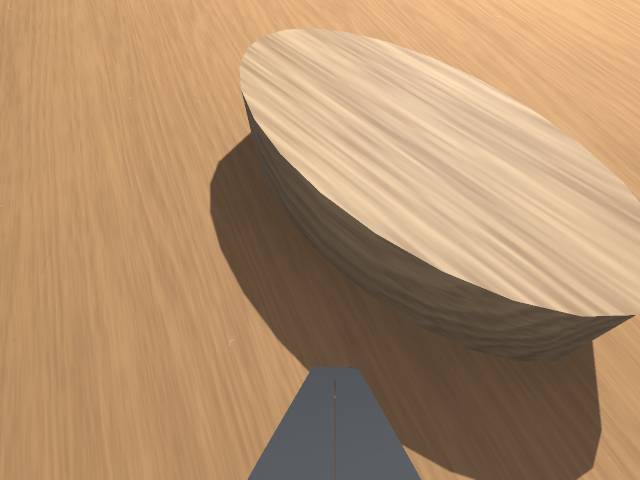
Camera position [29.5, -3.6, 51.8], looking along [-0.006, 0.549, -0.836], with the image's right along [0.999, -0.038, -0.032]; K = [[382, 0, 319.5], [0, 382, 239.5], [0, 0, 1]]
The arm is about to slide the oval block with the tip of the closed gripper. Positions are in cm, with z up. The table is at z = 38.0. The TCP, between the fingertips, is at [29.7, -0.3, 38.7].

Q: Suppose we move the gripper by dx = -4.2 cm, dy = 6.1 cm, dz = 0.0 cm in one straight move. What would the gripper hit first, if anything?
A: Nothing

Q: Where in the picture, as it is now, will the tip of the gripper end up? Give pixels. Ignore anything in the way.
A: [226, 227]

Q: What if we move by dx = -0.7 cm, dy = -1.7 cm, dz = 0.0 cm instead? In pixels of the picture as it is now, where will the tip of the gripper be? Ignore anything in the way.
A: [316, 431]
